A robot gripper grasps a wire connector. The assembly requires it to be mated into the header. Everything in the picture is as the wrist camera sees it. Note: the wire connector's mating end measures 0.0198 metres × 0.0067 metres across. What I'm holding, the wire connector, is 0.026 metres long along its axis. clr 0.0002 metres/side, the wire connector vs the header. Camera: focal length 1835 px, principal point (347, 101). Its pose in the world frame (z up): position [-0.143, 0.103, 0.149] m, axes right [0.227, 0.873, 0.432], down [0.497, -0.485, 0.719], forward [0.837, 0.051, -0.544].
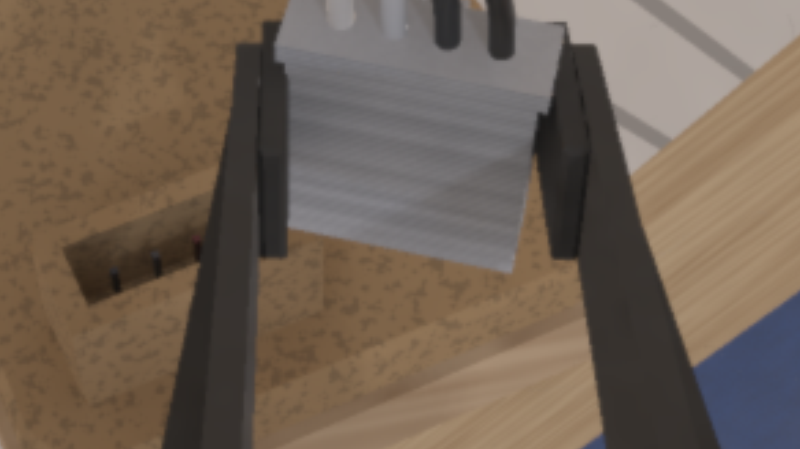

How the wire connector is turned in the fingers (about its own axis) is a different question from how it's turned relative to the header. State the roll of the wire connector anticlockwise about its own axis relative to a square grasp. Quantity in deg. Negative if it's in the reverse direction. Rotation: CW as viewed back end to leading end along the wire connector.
-14
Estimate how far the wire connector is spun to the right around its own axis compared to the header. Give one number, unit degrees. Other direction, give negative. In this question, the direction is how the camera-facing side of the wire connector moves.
-39
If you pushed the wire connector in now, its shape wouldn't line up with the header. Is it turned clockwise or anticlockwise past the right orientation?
It's turned clockwise past it.
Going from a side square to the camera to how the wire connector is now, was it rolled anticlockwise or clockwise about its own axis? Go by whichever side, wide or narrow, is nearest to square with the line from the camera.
Clockwise
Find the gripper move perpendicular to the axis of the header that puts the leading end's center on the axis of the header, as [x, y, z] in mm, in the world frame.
[-4.5, -16.5, -13.7]
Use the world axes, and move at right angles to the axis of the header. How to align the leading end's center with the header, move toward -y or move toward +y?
-y
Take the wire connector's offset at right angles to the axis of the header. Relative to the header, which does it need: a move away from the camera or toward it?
away
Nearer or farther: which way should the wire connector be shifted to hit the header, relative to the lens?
Farther
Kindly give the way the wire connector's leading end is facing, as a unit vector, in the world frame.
[0.96, -0.27, 0.00]
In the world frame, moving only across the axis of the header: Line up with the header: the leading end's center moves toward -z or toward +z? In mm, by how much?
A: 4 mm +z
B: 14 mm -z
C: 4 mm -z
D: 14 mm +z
B
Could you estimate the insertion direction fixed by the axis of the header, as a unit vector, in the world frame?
[0.96, -0.26, 0.00]
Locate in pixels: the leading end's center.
(406, 220)
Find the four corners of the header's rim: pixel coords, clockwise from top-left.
(60, 247), (258, 172), (288, 227), (87, 306)
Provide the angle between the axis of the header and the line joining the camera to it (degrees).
33°
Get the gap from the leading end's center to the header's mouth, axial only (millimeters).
10 mm
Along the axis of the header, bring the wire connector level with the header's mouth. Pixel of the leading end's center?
(402, 283)
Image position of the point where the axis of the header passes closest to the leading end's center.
(167, 173)
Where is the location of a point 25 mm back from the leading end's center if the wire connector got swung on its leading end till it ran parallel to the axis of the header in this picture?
(418, 40)
